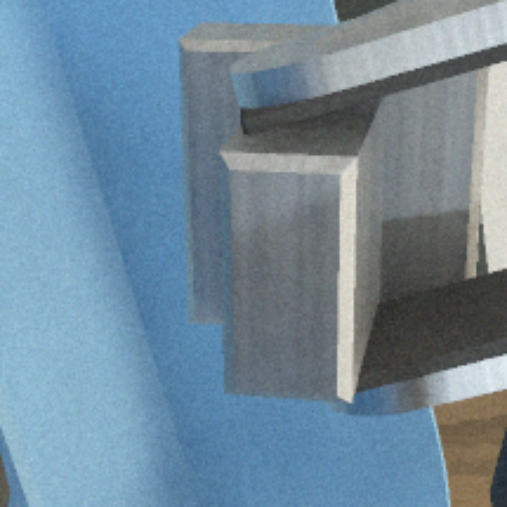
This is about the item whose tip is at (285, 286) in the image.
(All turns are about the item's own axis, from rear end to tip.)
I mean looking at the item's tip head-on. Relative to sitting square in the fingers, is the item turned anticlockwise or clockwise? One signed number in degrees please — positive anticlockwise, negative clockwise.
-16
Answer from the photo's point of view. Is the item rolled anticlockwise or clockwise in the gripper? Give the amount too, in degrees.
16° clockwise
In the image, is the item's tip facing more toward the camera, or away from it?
Toward
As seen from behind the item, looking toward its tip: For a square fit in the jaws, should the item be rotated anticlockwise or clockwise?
Clockwise
